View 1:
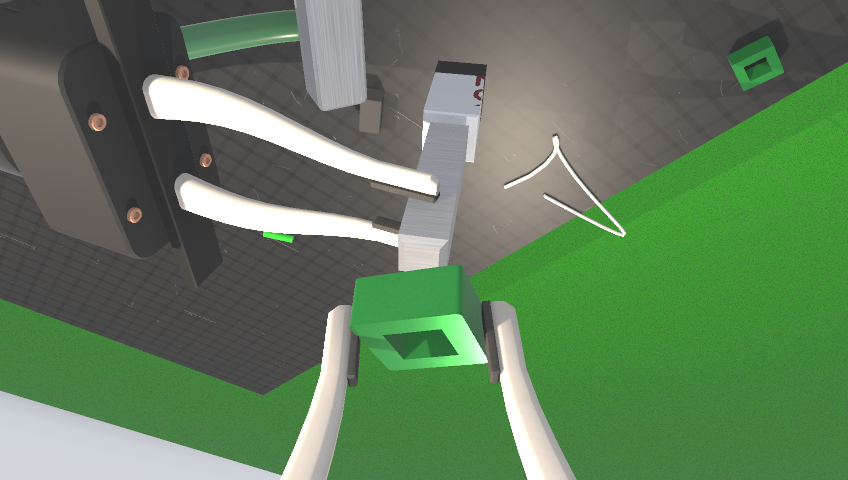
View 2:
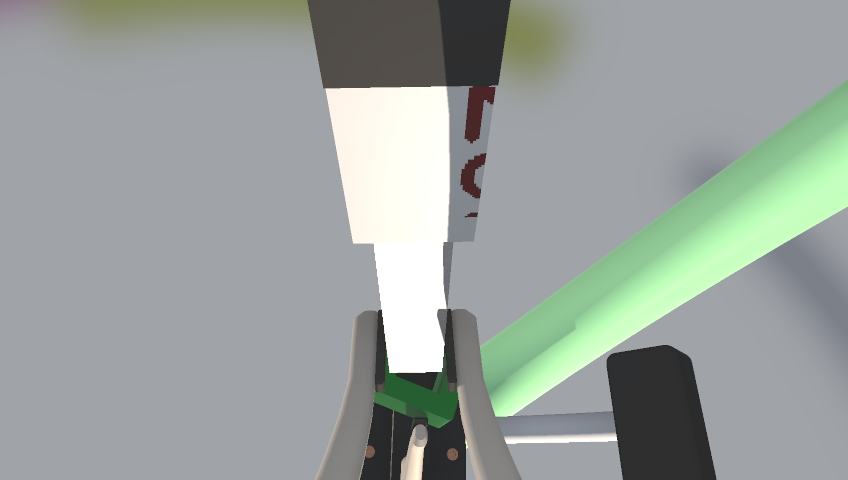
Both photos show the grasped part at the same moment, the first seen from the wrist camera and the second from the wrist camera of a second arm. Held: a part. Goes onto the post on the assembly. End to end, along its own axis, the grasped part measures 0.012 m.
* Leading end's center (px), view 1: (424, 298)
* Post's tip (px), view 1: (421, 260)
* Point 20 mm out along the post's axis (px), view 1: (408, 319)
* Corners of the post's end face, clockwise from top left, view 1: (404, 245), (439, 250), (437, 275), (404, 271)
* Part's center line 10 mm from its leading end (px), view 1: (422, 337)
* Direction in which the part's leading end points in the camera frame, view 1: [0.06, -0.82, 0.58]
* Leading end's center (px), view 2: (424, 362)
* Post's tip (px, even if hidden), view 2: (415, 351)
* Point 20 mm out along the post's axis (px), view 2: (415, 379)
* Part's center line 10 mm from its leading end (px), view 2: (416, 372)
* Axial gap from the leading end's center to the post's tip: 15 mm
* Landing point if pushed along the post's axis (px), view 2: (424, 340)
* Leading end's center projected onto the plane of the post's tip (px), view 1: (433, 254)
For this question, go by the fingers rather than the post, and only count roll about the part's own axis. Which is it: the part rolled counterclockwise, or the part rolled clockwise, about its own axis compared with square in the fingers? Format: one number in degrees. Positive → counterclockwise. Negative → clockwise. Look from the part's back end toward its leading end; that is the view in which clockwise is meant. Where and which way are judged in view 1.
18
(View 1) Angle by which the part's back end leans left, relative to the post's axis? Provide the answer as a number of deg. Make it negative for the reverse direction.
-7
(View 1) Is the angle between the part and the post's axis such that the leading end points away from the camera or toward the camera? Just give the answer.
Toward
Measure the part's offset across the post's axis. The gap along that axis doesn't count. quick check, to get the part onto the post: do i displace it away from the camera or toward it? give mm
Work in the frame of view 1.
away from the camera, 3 mm
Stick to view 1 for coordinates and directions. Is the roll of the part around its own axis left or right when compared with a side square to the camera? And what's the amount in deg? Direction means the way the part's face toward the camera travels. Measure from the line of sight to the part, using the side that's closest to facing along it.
Left, 20°
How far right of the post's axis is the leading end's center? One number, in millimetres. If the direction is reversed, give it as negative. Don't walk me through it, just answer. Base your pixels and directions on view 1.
3
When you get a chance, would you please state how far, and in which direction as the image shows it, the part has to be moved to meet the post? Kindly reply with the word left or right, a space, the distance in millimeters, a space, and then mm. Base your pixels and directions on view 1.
left 3 mm
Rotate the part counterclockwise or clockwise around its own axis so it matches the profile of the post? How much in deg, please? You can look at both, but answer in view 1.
Clockwise, 19°
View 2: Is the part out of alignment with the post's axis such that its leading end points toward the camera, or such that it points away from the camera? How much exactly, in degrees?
Toward, 6°
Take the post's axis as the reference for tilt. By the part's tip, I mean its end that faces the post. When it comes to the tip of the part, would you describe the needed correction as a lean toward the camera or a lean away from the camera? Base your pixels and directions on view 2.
Away
